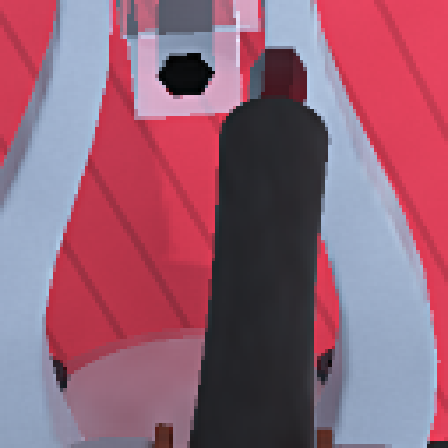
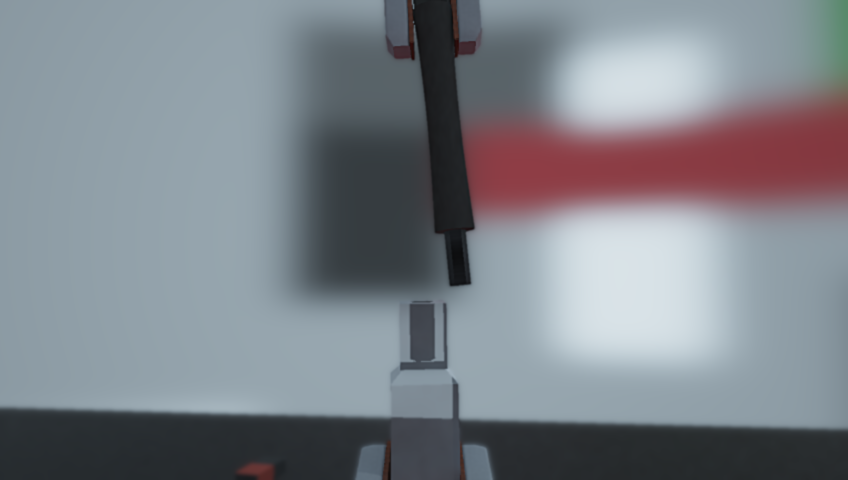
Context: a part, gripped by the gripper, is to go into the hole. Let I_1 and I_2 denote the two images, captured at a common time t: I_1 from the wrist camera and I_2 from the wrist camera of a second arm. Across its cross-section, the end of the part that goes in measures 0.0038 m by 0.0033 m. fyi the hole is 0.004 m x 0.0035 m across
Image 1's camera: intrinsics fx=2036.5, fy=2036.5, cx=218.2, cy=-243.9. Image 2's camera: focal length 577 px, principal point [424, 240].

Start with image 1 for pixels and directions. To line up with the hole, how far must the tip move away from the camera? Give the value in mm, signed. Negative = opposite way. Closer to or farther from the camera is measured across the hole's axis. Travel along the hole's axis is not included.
1.9
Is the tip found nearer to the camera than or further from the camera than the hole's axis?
Nearer
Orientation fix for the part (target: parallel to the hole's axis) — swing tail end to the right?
Yes
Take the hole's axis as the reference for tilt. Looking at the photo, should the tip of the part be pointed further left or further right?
It should be pointed further left.
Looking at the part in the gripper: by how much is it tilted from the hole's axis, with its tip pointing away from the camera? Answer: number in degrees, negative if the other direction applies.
7
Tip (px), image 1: [279, 68]
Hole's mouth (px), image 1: [185, 74]
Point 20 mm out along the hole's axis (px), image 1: [187, 272]
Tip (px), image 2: [460, 286]
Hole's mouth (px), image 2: [421, 301]
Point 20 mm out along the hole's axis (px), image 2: [420, 176]
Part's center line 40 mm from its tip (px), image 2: [436, 55]
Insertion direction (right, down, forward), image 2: [0.01, 1.00, -0.03]
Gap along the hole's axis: 2.3 mm
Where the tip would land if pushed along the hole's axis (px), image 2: [460, 300]
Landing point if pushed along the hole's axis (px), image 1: [277, 48]
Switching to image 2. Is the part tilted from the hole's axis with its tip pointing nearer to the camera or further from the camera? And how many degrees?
Nearer, 6 degrees
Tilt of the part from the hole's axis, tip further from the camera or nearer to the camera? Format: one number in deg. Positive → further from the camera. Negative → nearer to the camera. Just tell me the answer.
-6
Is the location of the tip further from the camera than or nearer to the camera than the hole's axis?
Further
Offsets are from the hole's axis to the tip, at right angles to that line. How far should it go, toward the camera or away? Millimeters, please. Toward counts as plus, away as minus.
+2.2 mm
